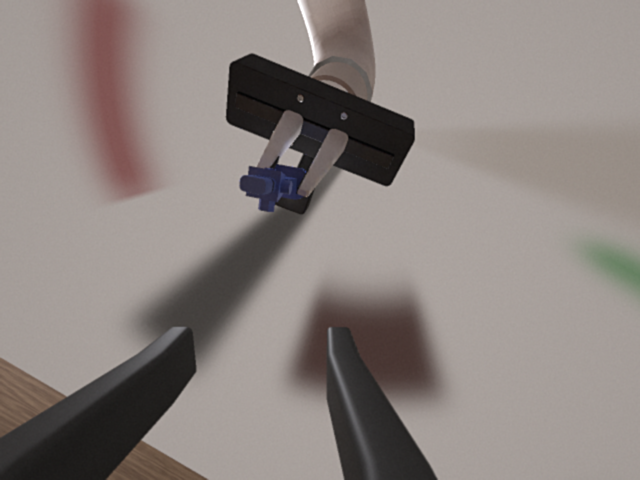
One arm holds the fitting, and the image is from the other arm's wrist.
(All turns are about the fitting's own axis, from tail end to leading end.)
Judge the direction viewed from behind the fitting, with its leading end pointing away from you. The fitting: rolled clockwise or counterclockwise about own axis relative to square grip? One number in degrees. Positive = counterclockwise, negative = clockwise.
-11

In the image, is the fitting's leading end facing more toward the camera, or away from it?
Toward

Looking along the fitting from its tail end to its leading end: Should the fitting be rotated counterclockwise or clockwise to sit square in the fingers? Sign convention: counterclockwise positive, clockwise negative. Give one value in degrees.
11

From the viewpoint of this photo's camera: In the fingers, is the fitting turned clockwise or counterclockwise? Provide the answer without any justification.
Counterclockwise

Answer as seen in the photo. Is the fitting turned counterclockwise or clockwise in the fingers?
Counterclockwise
